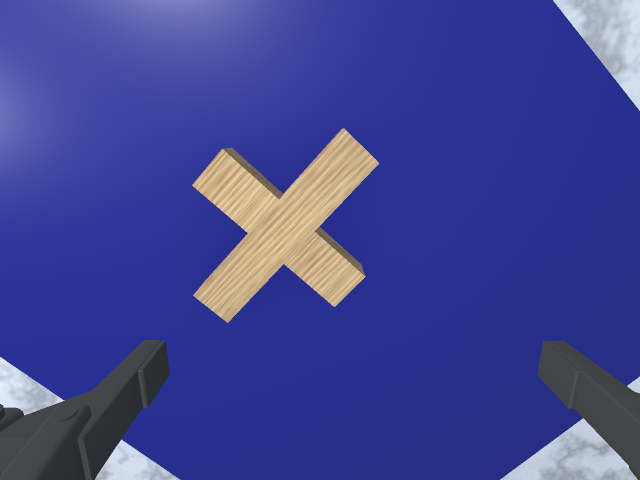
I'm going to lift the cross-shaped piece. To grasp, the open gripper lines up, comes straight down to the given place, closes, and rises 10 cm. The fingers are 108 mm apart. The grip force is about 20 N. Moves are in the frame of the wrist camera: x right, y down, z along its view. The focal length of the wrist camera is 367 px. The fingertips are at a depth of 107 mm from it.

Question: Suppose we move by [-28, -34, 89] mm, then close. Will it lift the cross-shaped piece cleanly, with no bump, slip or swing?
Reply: Yes.

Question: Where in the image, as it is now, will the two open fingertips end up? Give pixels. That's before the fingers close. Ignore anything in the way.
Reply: [185, 241] and [387, 241]

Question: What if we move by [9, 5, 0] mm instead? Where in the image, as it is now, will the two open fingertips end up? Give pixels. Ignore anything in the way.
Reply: [199, 375] and [570, 376]

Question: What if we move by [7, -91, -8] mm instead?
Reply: [181, 28] and [581, 29]

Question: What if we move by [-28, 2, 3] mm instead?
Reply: [78, 362] and [440, 362]

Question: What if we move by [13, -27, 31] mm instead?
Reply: [235, 260] and [523, 260]

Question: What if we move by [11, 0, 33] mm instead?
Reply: [231, 329] and [515, 330]

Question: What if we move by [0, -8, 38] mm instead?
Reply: [208, 307] and [481, 307]

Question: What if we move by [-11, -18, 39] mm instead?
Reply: [180, 280] and [453, 281]

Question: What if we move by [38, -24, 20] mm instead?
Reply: [303, 270] and [616, 270]
